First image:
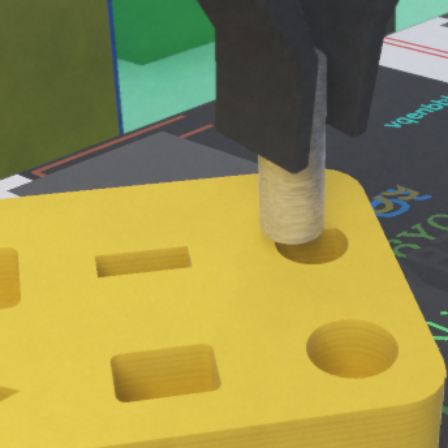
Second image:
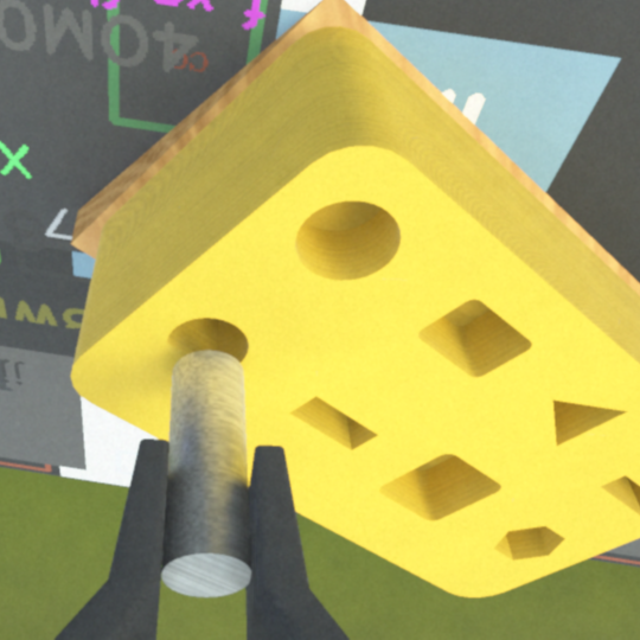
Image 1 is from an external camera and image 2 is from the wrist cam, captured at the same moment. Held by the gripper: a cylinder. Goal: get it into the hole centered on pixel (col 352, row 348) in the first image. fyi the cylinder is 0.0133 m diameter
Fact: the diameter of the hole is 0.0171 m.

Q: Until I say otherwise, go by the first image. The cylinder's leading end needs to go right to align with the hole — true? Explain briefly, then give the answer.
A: Tip at (291, 225), hole at (352, 348)
Gap along the axis ≈ 2.4 mm
Pushed straight in, it lands at (291, 234)
Its miss has a component of 63.5 px left
Scale that way ≈ 5.11 px/mm
Offset = 63.5 / 5.11 = 12.4 mm
Answer: Yes

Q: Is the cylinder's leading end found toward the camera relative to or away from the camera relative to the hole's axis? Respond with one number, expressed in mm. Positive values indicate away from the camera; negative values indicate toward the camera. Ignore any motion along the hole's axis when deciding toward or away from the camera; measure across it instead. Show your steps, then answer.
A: The first image: tip at (291, 225), hole at (352, 348)
The second image: tip at (208, 374), hole at (347, 242)
Let g be the gap along the axis, d the offset away from the first image's camera, and s the offset to the right in the first image
s ≈ -12.4 mm
In the first image it looks 24.6 mm out along the axis: 0.77 g + 0.64 d + 0.02 s = 24.6
In the second image it looks -29.5 mm across the axis (right is positive): -0.94 d - 0.35 s = -29.5
Solving: g = 2.3 mm, d = 36.0 mm
Answer: 36.0

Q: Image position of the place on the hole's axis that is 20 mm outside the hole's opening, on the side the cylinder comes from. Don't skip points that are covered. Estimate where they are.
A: (356, 259)

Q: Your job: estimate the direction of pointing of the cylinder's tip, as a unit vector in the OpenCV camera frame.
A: [-0.02, 0.79, 0.62]

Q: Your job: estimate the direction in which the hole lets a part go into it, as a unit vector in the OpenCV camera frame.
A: [-0.03, 0.80, 0.60]

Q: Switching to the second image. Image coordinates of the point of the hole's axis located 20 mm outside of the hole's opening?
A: (364, 333)

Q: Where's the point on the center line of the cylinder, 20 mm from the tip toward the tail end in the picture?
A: (207, 469)

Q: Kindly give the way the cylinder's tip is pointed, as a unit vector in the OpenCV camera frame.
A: [-0.01, -0.63, 0.78]

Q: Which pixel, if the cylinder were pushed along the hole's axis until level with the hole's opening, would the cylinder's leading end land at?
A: (208, 364)
